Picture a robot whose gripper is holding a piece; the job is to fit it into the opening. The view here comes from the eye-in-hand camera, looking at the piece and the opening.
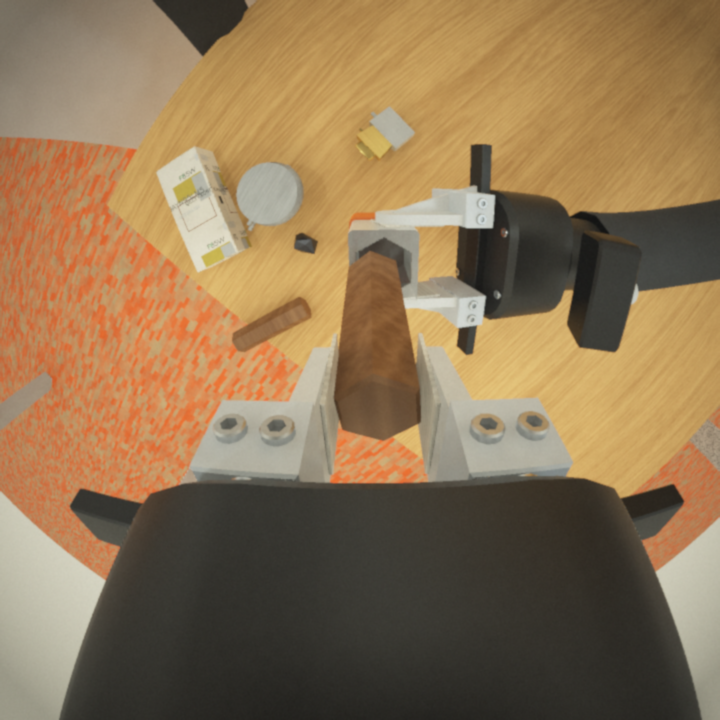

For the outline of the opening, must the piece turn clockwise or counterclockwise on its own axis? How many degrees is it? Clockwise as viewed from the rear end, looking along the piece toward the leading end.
7° clockwise
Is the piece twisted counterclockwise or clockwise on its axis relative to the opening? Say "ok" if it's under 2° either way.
Counterclockwise
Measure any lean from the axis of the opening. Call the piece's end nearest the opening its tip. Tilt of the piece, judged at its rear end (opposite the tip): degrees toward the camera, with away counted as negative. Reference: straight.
-6°
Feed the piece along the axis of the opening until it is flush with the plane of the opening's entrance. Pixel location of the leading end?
(373, 274)
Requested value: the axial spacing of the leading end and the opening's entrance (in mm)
1.4
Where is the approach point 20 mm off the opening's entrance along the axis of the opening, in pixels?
(385, 281)
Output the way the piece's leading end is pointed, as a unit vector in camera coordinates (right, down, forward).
[0.02, -0.61, 0.80]
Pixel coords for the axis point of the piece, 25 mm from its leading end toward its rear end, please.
(374, 299)
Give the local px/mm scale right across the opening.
2.2
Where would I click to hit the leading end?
(373, 274)
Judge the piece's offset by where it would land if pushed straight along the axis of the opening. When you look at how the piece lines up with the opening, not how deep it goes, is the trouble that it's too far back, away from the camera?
Yes
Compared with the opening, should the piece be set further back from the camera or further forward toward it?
Further forward
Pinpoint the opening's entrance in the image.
(383, 267)
